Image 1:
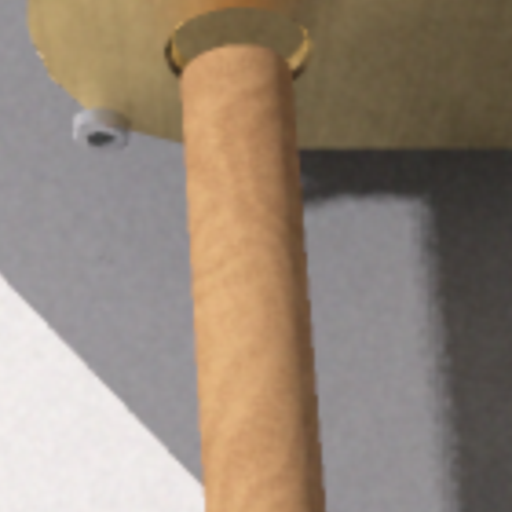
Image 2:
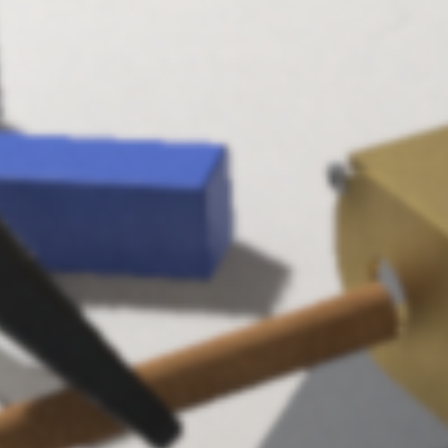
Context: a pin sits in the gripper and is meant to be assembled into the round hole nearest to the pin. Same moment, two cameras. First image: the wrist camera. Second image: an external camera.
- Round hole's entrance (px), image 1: [238, 54]
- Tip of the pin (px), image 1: [236, 78]
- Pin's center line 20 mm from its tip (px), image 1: [248, 262]
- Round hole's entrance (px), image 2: [385, 295]
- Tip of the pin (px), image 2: [383, 311]
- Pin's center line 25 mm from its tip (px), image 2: [268, 351]
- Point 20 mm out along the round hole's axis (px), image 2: [290, 324]
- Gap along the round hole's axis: 0.5 mm
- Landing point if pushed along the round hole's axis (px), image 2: [386, 310]
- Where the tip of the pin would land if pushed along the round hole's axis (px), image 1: [236, 74]
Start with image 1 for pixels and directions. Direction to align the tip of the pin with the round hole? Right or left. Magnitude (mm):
0.2 mm right
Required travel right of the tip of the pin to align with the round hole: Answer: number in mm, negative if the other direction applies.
0.2
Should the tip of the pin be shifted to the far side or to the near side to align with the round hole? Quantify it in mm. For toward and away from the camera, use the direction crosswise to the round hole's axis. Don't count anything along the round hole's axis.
3.4 mm to the near side
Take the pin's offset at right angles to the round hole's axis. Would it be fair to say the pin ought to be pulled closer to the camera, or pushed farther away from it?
pulled
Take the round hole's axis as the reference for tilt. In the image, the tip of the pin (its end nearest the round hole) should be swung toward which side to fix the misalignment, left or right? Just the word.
right
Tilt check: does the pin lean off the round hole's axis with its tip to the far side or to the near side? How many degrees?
0°
